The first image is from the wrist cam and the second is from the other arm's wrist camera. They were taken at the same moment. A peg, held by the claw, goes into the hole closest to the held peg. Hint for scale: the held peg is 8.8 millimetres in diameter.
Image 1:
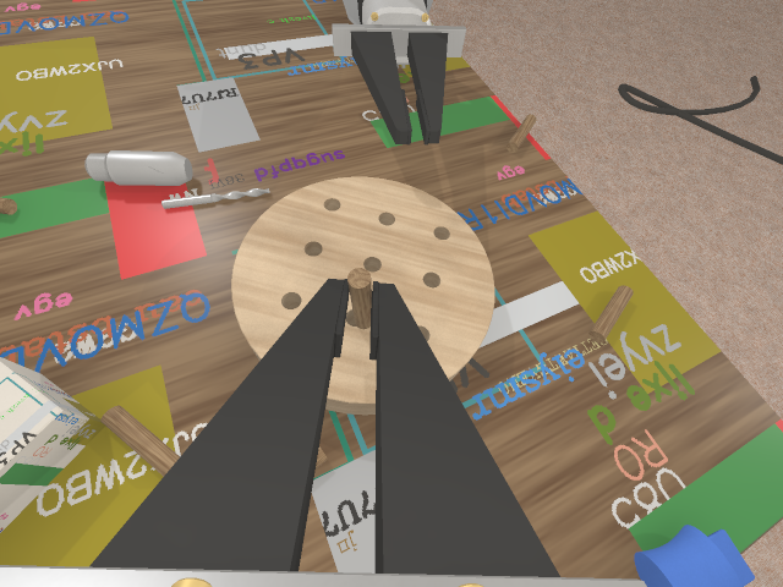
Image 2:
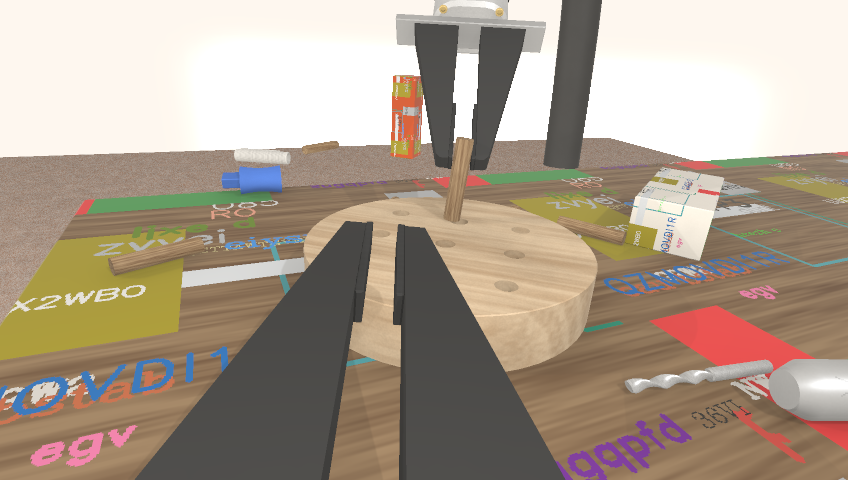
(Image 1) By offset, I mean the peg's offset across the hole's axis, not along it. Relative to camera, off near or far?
Near

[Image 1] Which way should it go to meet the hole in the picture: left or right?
Left

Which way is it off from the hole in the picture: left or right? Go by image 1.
Right

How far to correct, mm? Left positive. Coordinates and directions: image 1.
4 mm

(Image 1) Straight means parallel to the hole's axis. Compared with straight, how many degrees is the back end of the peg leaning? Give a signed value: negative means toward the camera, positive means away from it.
-3°

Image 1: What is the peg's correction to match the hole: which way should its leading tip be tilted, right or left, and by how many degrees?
Left, 5 degrees

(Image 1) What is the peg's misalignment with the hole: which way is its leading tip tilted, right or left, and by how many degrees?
Right, 5 degrees

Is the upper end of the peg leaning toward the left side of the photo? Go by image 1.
Yes
